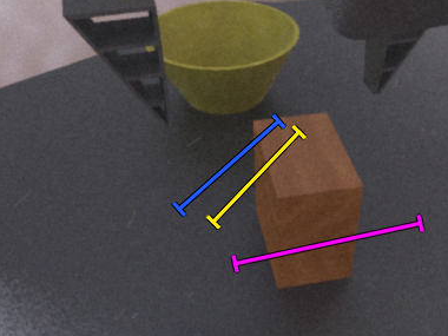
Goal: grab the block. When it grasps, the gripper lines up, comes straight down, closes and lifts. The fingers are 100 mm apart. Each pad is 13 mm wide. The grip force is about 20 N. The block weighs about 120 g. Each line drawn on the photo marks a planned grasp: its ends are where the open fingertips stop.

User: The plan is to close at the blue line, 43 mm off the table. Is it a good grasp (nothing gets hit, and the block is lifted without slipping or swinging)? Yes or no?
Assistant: No
